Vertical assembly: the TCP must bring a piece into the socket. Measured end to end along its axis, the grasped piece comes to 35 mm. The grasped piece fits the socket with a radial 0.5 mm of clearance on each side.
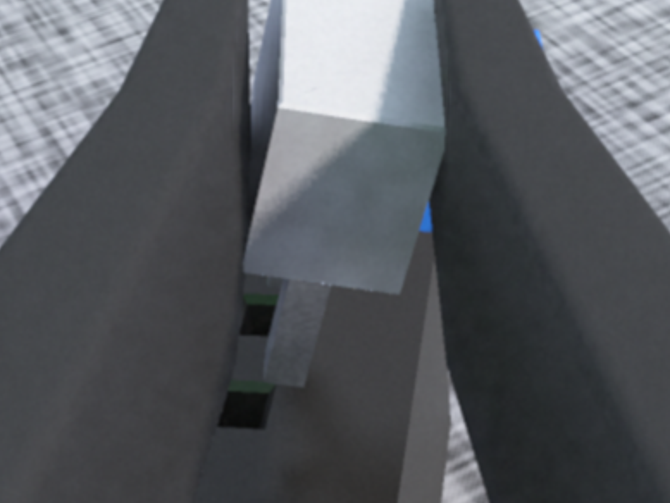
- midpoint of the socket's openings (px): (252, 358)
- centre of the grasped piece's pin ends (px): (285, 321)
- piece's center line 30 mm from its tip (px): (350, 66)
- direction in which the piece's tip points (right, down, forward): [-0.20, 0.81, 0.55]
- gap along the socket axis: 7 mm
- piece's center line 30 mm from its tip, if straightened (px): (247, 54)
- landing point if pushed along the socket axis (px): (293, 376)
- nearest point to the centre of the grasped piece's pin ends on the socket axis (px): (243, 302)
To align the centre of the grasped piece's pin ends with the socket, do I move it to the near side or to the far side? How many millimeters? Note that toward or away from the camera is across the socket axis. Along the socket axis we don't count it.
far side, 3 mm
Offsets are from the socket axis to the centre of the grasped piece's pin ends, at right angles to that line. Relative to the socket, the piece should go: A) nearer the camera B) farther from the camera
B
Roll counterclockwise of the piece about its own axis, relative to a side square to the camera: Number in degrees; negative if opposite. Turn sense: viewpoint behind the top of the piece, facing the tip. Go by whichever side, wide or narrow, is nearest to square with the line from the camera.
9
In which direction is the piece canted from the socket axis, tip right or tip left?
left
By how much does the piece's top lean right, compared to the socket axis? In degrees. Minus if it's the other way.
16
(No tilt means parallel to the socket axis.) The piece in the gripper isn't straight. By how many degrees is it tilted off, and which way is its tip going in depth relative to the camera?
4°, tip away from the camera
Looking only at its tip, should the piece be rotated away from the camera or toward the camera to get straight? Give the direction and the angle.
Toward the camera, 4°
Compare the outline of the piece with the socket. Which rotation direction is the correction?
Clockwise
